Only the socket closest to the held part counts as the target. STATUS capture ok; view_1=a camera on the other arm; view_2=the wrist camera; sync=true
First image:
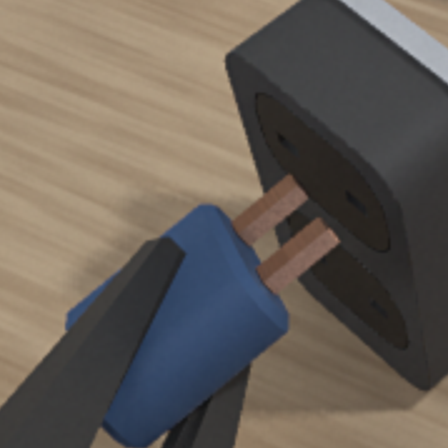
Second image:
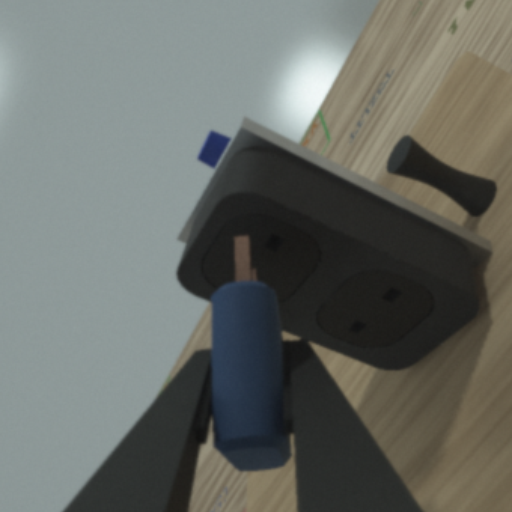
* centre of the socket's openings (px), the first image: [321, 173]
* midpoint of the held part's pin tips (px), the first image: [315, 205]
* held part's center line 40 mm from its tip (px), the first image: [164, 329]
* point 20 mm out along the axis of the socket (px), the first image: [250, 230]
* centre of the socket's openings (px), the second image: [259, 262]
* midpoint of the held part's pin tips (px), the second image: [246, 256]
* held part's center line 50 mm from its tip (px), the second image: [255, 429]
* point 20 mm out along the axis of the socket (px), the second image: [249, 310]
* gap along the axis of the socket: 9.0 mm
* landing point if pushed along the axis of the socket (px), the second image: [251, 236]
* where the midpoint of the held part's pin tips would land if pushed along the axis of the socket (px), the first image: [347, 179]

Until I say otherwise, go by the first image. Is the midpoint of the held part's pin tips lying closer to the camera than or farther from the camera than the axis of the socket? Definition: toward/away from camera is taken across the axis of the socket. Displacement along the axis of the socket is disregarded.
closer

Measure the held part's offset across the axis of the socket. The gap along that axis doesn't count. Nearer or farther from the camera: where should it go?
farther

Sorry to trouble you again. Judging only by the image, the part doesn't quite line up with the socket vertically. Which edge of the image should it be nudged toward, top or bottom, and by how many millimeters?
Top, 4.4 mm

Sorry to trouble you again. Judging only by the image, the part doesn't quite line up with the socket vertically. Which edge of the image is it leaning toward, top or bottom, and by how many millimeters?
Bottom, 4.4 mm

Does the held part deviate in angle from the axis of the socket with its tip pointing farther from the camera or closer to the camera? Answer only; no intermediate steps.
closer

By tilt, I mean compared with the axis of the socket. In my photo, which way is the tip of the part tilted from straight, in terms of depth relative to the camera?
Toward the camera

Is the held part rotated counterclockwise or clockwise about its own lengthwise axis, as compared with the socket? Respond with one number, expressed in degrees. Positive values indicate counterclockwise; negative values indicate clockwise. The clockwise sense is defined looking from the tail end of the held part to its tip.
30

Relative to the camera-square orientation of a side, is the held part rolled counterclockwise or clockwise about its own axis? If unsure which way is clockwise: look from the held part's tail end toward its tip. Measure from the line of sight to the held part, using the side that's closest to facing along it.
clockwise

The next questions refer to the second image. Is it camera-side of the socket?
Yes.
